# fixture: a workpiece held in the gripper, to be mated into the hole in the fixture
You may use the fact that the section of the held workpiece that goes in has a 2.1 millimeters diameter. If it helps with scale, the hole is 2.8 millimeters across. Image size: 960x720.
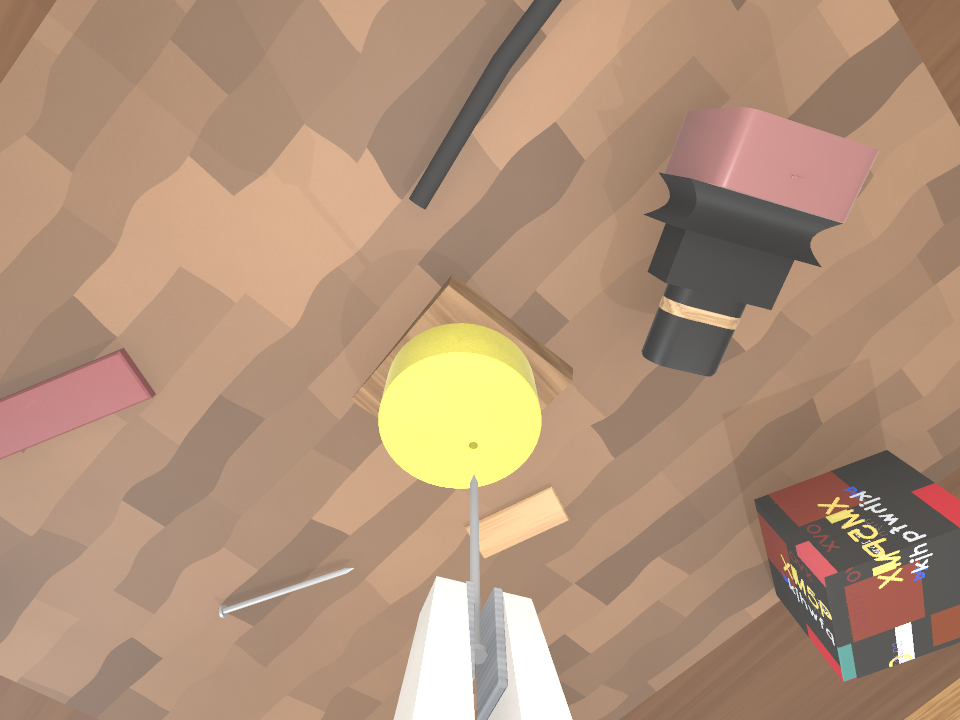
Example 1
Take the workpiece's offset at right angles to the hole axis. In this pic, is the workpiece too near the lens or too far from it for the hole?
Too near

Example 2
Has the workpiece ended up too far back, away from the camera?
No
